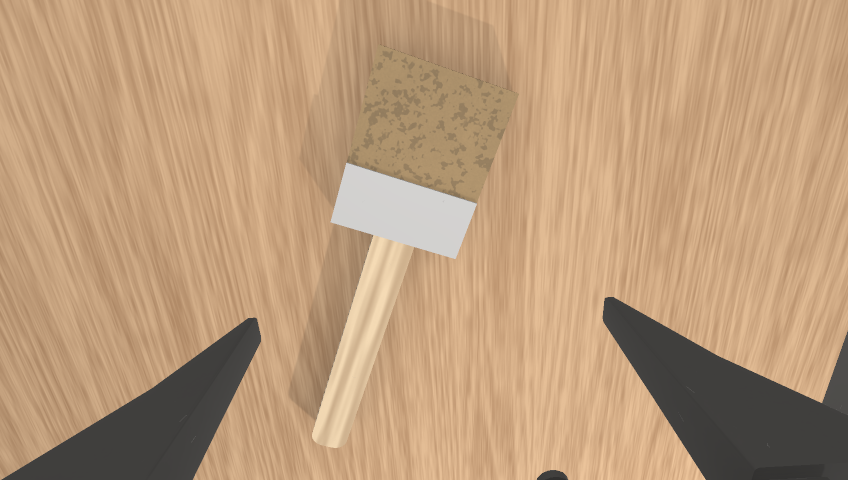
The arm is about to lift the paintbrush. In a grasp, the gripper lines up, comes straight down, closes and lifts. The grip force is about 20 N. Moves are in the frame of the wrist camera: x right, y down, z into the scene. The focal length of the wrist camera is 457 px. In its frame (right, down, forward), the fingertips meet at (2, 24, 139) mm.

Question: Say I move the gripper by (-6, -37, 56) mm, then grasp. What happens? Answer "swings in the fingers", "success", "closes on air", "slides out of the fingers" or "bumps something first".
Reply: success
